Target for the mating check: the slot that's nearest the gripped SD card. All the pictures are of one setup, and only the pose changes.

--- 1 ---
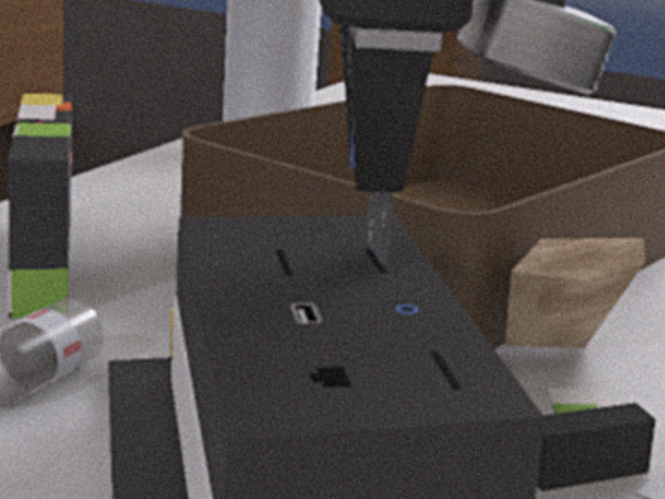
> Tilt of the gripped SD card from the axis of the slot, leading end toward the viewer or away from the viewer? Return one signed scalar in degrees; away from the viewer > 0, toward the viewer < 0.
-1

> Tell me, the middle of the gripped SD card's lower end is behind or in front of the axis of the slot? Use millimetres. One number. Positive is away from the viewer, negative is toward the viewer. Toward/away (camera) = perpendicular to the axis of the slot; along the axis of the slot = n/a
0.0

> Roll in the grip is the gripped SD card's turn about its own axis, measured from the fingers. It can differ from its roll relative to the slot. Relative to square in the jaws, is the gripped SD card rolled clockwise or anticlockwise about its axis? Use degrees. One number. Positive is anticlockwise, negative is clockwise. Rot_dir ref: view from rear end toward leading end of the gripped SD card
8

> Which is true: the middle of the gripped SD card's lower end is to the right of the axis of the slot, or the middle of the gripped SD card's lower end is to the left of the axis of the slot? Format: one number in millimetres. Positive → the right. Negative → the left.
0.0

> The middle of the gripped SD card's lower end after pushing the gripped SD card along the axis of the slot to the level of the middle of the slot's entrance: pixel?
(376, 260)

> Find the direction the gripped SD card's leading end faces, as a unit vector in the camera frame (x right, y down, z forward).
[-0.10, 0.97, 0.23]

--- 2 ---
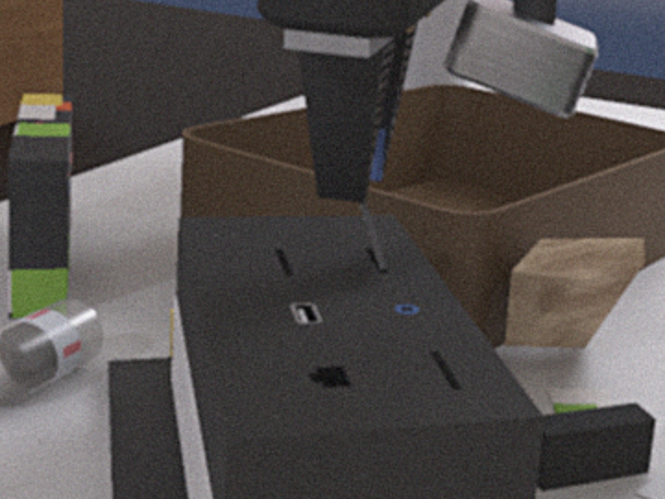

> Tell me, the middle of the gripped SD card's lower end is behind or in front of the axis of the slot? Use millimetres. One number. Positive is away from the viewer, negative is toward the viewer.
-7.5

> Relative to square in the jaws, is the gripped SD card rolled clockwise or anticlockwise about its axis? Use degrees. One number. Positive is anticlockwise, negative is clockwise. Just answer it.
16

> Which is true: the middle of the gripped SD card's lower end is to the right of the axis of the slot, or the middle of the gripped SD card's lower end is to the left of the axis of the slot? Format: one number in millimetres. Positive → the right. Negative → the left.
1.3

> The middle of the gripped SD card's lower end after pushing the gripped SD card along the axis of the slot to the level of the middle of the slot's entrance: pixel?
(379, 268)

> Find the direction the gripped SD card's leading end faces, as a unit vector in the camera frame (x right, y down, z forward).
[0.24, 0.94, 0.25]

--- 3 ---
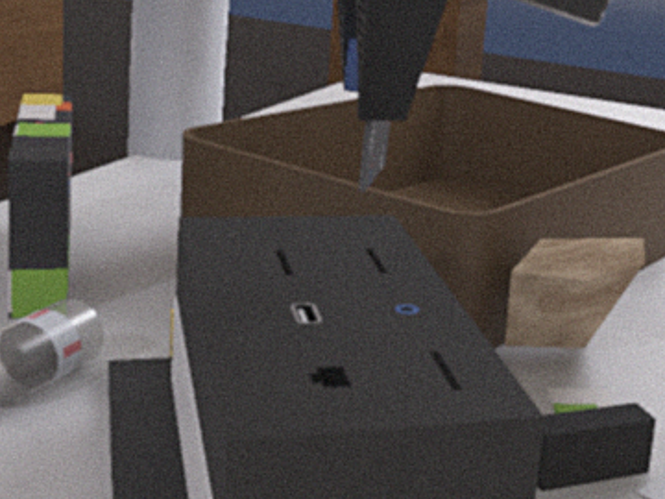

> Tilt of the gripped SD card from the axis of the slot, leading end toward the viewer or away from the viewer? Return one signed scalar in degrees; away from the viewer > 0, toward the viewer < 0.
9

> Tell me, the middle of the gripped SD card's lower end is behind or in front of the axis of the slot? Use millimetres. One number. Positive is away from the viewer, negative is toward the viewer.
1.4

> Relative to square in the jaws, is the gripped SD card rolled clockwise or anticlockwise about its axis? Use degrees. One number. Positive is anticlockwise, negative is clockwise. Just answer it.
-27

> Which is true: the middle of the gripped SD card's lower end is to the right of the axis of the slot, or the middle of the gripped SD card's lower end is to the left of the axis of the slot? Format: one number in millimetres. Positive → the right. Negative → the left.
-3.2

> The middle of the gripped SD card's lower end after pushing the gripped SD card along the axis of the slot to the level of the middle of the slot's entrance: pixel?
(366, 258)

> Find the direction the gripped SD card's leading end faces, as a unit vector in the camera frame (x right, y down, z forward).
[-0.16, 0.91, 0.37]

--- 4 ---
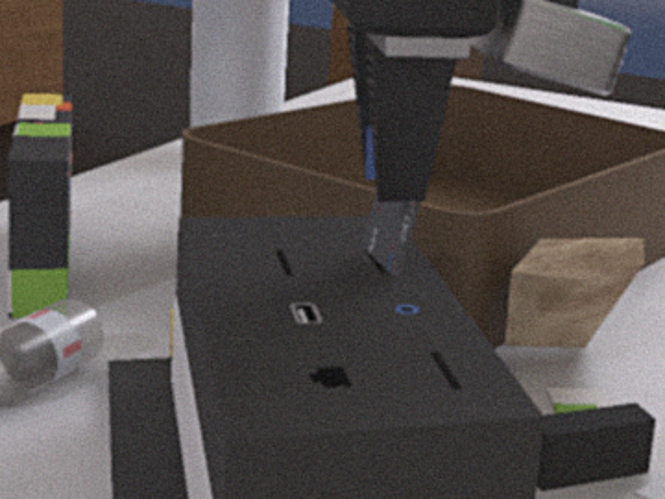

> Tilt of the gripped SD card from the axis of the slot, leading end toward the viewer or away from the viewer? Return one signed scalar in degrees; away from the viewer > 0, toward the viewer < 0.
2

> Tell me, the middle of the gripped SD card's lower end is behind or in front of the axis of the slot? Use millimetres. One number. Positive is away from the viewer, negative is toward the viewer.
-5.6

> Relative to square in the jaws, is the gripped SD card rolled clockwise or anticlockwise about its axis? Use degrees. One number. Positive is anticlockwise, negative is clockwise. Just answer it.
20

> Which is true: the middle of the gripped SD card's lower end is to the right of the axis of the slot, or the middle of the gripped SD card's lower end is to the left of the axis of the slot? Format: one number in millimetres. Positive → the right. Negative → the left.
1.7

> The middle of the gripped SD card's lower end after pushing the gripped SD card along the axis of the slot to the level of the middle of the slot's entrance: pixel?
(380, 266)

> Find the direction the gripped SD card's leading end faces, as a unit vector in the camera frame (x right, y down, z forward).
[-0.28, 0.93, 0.24]

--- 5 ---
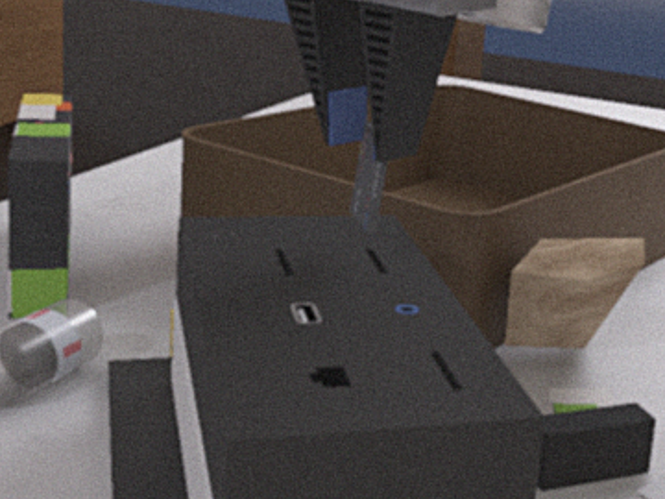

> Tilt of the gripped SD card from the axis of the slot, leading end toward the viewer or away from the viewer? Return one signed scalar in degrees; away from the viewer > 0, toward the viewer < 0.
-1

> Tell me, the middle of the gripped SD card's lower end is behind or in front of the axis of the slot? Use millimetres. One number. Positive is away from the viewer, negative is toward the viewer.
4.2

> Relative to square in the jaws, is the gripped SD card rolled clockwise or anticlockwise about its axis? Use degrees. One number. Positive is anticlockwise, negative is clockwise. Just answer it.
-21

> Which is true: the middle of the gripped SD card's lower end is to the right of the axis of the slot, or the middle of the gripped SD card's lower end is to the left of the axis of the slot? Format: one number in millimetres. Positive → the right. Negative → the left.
-5.5

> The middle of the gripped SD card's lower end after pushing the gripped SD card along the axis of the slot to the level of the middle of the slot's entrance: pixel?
(359, 255)

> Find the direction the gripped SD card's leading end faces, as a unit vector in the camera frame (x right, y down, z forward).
[-0.20, 0.96, 0.21]

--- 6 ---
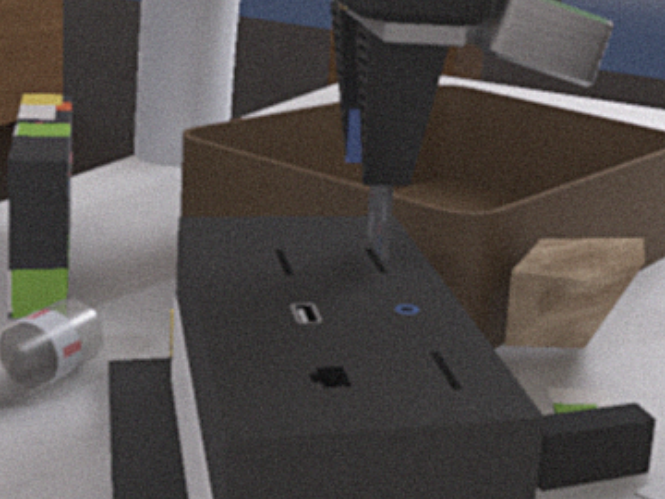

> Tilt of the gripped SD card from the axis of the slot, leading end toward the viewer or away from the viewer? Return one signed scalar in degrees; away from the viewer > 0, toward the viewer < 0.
0

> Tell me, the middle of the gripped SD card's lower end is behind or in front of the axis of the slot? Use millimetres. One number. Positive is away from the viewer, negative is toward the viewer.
0.0

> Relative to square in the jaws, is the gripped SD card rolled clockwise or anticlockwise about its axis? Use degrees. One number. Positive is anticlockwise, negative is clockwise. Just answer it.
0

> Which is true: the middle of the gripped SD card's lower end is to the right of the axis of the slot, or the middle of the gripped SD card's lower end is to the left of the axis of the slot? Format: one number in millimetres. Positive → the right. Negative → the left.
0.0

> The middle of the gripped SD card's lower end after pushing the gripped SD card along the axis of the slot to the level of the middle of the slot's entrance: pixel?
(376, 260)

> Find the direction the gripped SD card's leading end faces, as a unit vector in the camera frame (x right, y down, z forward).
[-0.11, 0.96, 0.24]

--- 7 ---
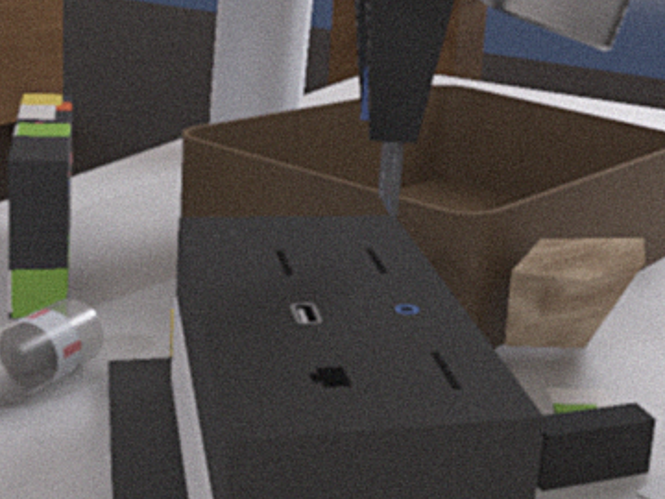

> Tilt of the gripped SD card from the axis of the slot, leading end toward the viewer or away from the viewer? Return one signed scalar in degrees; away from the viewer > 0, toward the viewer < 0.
2

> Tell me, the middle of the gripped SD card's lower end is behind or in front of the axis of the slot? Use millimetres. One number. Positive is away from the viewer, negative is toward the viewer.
0.7

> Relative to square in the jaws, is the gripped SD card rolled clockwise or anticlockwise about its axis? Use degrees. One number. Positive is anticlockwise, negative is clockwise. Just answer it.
4

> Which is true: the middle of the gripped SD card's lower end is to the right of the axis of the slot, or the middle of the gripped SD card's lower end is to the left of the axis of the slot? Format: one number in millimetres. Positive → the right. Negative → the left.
2.4

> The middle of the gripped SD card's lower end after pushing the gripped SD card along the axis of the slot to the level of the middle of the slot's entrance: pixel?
(383, 260)

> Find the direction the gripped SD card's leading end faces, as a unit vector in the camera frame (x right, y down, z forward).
[-0.12, 0.96, 0.27]
